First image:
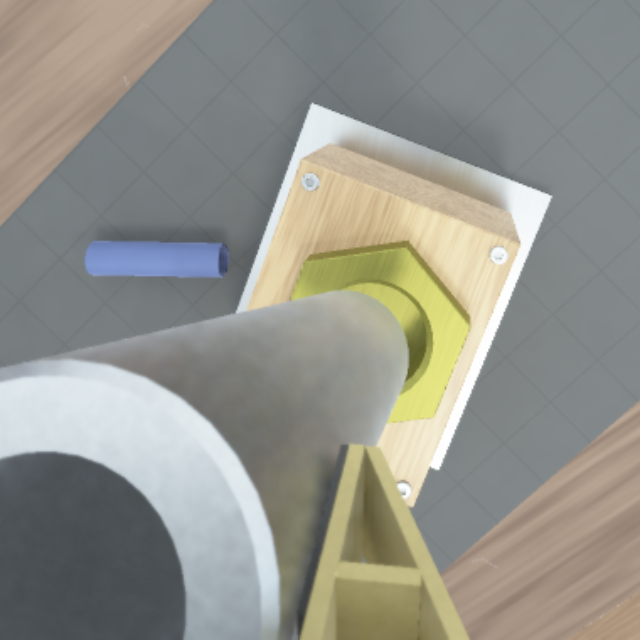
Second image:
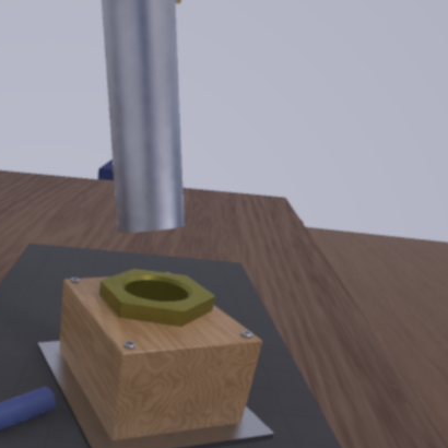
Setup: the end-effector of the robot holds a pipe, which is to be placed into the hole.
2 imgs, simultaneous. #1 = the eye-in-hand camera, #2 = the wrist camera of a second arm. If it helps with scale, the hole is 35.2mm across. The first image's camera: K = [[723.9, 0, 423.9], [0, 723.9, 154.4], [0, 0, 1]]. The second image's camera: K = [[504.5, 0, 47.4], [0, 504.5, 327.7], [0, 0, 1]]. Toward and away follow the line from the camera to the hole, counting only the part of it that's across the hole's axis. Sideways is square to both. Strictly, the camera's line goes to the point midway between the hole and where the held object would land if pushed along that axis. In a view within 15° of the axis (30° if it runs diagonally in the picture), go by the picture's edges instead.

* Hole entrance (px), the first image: [369, 340]
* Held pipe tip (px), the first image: [342, 357]
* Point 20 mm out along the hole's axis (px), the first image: [359, 367]
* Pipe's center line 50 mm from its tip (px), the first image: [301, 391]
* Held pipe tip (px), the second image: [150, 228]
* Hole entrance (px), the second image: [156, 287]
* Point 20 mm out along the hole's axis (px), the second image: [161, 252]
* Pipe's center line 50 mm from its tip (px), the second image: [145, 129]
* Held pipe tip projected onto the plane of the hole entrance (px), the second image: [143, 284]
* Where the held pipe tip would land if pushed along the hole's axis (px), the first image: [359, 316]

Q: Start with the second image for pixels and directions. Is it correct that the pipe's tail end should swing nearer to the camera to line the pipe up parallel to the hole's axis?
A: Yes

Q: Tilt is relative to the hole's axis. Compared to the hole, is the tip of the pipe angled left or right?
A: Right.

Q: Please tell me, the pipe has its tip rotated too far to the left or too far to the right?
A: Too far to the right.

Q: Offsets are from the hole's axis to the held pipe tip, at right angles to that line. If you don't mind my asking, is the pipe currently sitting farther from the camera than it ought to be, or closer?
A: farther

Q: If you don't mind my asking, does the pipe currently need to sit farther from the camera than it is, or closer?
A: closer

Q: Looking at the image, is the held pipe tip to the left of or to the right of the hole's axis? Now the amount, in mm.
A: Left, 8 mm

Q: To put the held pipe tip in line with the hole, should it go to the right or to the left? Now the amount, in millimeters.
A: Right, 8 mm
